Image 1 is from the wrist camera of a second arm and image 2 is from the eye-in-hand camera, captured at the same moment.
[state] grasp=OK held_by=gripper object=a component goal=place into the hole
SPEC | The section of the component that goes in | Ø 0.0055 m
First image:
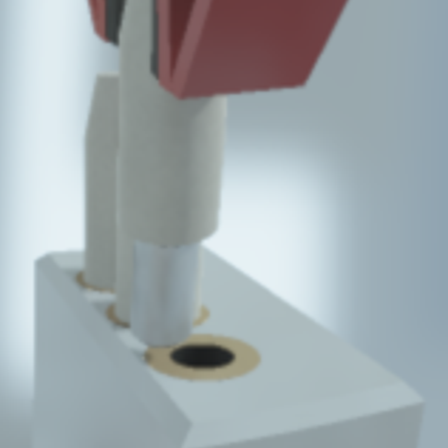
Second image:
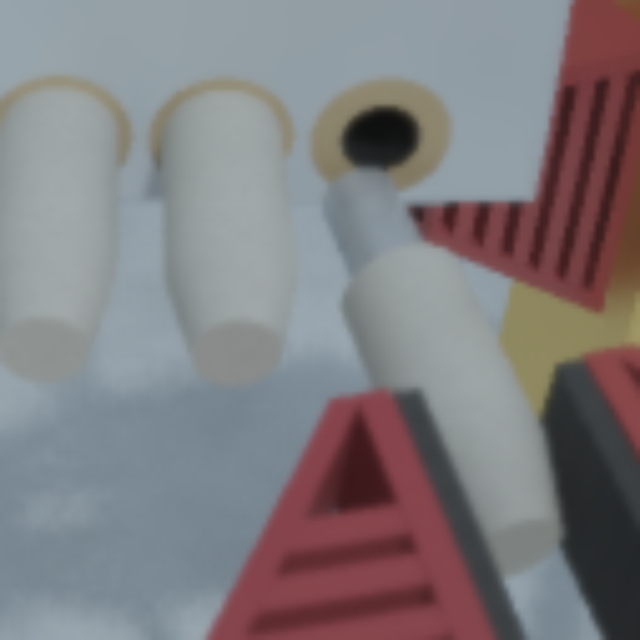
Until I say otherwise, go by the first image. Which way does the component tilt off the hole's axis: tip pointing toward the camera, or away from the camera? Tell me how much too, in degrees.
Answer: Away, 11°
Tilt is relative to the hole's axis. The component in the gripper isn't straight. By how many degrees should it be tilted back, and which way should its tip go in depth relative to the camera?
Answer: 11°, tip toward the camera
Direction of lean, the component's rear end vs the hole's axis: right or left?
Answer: Right
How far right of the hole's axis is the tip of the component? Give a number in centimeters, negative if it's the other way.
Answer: -0.38
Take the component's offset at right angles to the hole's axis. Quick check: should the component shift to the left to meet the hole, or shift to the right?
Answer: It should shift to the right.
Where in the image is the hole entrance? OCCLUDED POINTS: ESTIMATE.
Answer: [202, 356]
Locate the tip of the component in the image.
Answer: [160, 336]
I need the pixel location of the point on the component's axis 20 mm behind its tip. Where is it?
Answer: [172, 117]
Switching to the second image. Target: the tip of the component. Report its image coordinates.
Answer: [354, 191]
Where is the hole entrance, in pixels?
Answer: [380, 138]
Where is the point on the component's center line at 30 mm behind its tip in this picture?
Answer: [497, 505]
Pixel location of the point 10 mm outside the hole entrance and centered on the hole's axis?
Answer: [400, 225]
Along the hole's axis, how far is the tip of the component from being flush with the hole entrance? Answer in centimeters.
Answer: 0.17 cm
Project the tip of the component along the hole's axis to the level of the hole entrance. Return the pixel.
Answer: [352, 177]
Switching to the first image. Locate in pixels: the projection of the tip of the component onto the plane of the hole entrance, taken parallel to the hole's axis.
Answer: [159, 354]
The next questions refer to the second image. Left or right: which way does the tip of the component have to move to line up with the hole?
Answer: Right
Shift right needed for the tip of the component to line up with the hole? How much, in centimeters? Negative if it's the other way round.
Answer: 0.26
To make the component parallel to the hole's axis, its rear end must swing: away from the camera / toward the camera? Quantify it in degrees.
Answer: Toward, 5°
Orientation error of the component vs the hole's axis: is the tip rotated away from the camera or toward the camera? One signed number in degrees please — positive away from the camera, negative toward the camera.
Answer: -5
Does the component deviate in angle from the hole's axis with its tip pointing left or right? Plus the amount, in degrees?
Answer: Left, 10°
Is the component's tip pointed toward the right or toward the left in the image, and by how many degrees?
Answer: Toward the left, 10°
